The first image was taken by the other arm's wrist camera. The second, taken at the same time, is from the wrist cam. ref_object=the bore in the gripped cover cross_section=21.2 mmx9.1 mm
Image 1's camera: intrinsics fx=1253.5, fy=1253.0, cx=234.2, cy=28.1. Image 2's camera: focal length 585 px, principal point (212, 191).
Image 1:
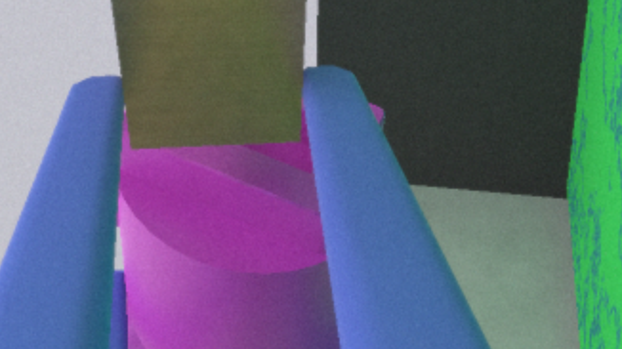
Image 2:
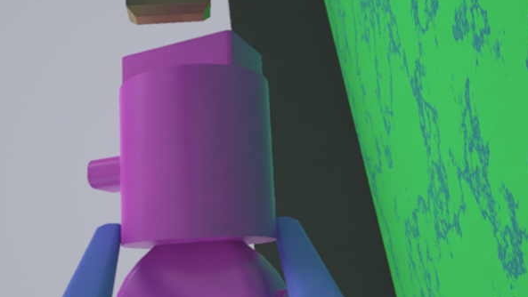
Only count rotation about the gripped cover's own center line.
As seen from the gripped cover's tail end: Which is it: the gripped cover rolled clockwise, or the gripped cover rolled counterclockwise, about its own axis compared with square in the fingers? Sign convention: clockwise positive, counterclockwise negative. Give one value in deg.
-29
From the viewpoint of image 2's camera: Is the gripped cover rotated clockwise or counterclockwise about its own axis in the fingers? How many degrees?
Counterclockwise, 29 degrees
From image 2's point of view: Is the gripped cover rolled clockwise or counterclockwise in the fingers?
Counterclockwise
